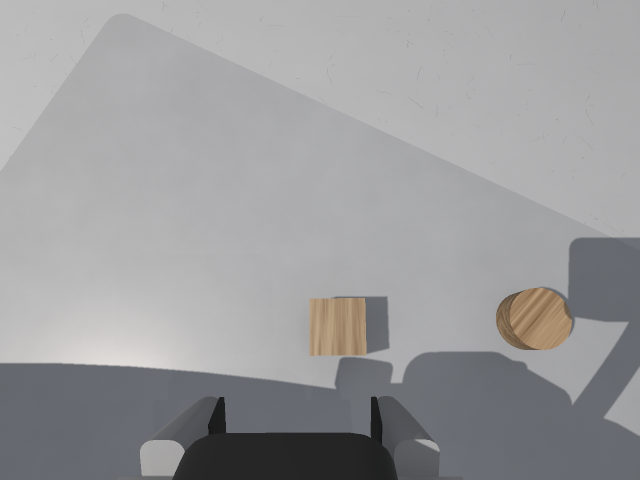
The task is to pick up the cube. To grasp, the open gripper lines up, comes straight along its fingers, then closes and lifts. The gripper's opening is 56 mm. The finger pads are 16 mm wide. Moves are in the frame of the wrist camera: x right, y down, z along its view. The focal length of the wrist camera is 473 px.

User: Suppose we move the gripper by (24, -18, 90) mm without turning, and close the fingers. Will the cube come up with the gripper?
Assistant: Yes.

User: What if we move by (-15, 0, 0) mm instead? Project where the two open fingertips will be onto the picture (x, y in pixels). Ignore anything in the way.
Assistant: (187, 415) and (332, 415)

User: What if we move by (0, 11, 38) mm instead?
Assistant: (241, 408) and (361, 408)

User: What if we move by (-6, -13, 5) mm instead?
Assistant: (212, 378) and (352, 378)

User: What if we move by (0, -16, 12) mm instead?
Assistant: (230, 366) and (366, 365)
